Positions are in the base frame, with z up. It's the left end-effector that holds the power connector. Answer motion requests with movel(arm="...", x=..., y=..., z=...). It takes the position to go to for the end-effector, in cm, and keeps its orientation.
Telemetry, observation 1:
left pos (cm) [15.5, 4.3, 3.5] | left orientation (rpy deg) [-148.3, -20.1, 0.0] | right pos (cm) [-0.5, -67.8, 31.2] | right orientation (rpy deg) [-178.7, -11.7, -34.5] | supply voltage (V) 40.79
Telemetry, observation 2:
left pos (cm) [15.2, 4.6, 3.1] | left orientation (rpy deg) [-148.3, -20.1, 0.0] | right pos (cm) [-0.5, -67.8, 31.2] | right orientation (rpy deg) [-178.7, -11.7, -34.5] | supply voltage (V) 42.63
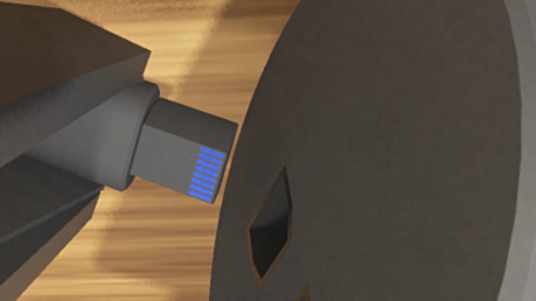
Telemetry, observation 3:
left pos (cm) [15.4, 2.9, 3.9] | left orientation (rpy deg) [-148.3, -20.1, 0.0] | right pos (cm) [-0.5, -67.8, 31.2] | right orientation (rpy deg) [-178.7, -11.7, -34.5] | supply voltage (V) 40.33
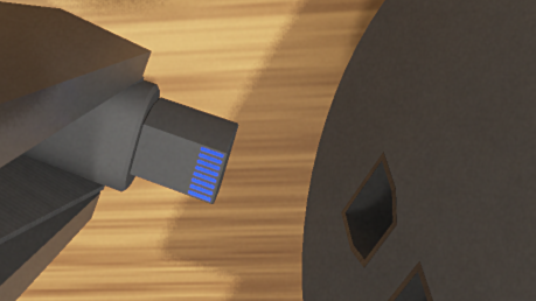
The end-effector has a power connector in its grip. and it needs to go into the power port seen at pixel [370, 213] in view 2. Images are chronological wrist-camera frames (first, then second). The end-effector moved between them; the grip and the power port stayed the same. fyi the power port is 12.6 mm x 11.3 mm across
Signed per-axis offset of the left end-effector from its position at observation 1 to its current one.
[-0.1, -1.4, 0.4]
